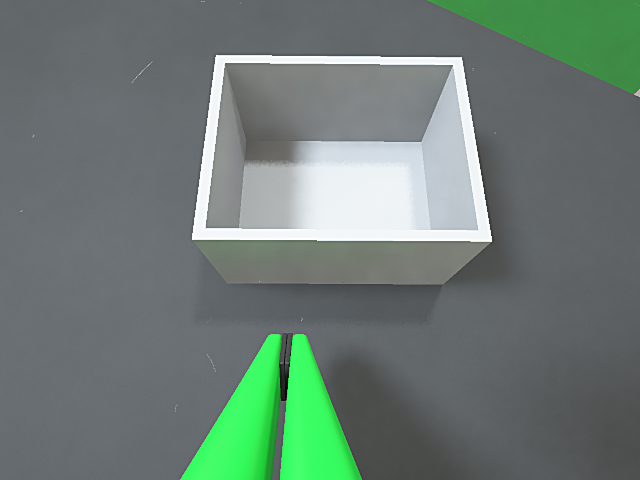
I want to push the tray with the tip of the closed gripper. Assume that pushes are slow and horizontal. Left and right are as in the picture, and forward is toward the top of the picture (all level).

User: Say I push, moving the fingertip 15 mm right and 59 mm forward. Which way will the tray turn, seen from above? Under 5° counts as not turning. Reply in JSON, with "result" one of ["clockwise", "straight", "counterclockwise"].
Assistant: {"result": "straight"}

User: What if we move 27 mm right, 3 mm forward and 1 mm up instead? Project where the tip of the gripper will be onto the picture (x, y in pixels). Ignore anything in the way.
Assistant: (363, 341)

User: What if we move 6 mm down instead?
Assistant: (289, 352)

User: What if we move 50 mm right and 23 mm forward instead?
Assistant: (425, 287)
